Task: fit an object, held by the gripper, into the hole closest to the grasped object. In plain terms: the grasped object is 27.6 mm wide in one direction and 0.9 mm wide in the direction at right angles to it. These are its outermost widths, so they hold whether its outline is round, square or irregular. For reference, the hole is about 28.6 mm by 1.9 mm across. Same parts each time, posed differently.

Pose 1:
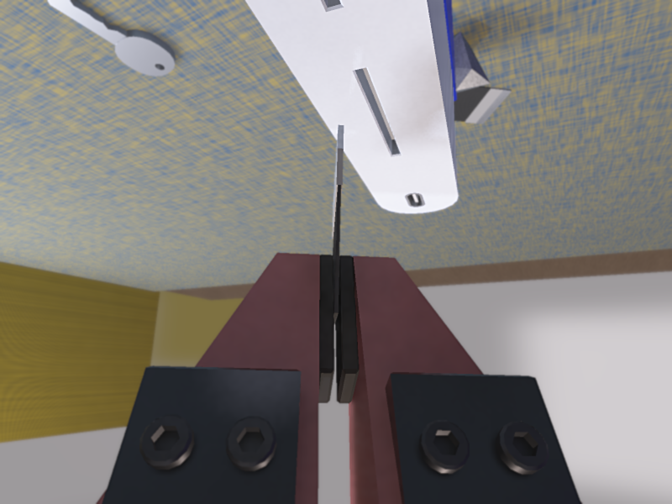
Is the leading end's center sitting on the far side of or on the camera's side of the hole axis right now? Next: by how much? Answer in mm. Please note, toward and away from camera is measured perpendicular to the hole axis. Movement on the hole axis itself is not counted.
Far side, 1.5 mm
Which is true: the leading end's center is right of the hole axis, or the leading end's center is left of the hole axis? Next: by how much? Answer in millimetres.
Left, 8.0 mm

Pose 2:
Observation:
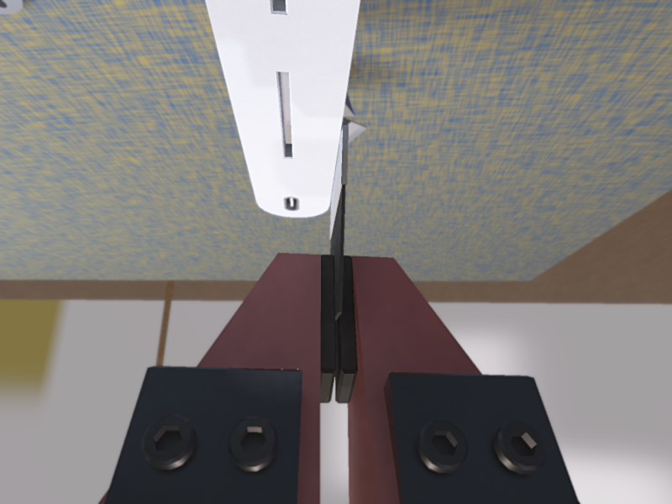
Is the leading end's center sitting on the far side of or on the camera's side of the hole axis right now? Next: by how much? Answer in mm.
Camera's side, 5.4 mm
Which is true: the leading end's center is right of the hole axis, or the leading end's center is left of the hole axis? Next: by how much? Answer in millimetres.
Right, 10.6 mm

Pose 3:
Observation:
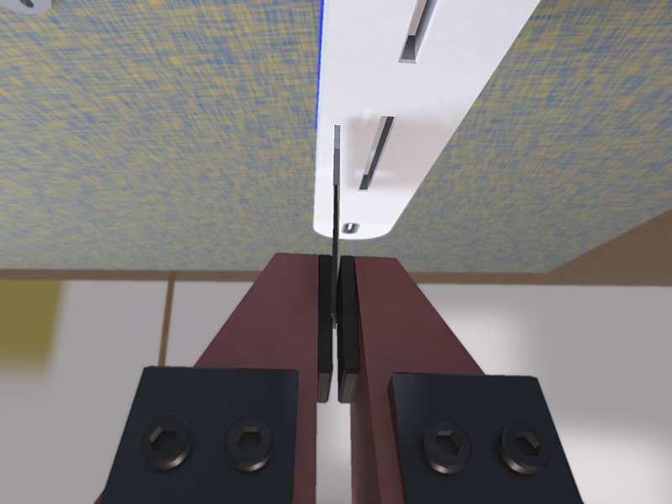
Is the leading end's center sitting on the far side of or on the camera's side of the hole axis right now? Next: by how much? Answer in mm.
Camera's side, 0.5 mm
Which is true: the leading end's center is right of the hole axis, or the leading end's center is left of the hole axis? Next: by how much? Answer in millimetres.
Left, 6.7 mm
